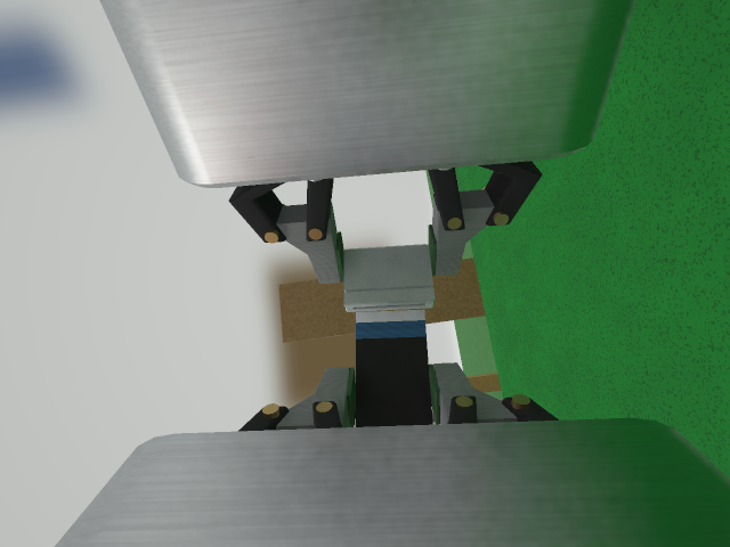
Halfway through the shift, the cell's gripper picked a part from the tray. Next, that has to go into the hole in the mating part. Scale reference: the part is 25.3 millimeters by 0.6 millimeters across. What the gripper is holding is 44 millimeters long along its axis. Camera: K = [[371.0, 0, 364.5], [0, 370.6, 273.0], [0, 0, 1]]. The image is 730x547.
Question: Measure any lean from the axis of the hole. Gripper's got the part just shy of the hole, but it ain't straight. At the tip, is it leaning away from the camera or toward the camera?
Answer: Toward
